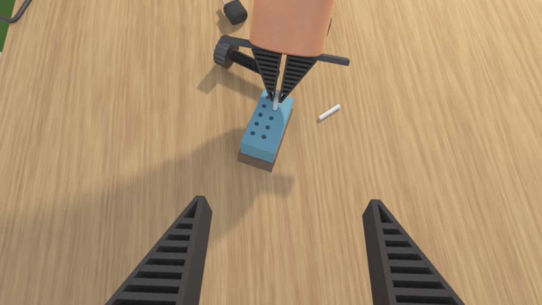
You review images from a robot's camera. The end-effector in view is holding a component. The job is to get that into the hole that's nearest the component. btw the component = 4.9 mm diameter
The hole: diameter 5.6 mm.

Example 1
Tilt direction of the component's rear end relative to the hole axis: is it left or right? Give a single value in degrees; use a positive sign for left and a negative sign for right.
0

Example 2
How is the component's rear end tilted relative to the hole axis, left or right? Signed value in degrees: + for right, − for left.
0
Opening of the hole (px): (274, 109)
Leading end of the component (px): (274, 109)
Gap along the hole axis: 0.2 mm
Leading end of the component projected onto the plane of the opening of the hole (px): (274, 109)
